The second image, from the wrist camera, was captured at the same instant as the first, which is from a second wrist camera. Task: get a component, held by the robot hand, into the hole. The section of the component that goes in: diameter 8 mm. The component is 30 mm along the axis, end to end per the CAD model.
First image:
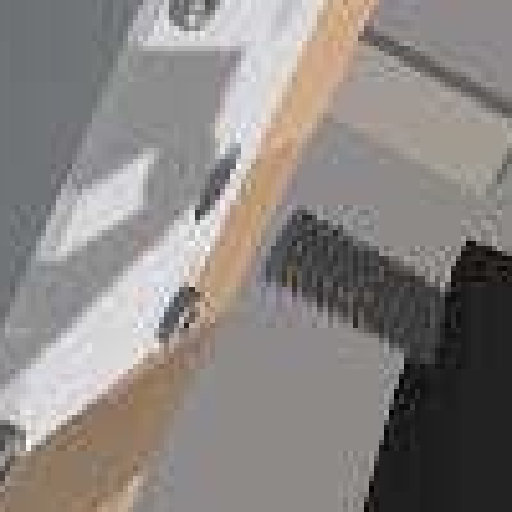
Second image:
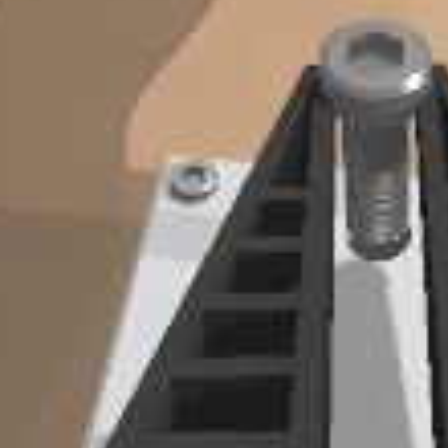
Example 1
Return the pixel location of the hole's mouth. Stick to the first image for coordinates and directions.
[217, 182]

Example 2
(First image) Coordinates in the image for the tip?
[282, 242]

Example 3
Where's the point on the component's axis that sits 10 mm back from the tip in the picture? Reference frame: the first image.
[377, 294]

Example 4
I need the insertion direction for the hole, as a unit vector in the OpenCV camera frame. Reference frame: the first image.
[-0.88, -0.47, 0.09]

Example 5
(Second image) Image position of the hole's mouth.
[378, 234]

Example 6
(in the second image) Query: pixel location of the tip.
[377, 220]

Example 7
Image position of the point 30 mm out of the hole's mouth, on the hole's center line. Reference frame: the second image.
[376, 75]

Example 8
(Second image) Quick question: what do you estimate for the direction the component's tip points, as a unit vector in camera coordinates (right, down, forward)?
[0.01, 0.72, 0.69]

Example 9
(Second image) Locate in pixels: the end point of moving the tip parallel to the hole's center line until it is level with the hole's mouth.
[378, 263]

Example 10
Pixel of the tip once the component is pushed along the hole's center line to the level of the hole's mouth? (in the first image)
[198, 197]

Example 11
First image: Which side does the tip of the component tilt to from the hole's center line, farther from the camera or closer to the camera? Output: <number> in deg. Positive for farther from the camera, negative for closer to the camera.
0

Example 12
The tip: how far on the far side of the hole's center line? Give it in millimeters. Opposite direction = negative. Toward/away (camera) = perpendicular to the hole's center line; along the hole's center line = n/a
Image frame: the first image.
-4.2

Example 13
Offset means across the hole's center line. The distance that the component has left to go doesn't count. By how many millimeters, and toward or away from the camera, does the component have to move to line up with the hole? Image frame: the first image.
4.2 mm away from the camera.

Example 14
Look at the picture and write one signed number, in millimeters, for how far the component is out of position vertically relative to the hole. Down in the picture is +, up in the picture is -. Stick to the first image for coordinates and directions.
+2.1 mm

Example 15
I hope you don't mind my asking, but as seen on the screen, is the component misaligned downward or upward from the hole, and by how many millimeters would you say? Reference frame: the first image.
Downward, 2.1 mm
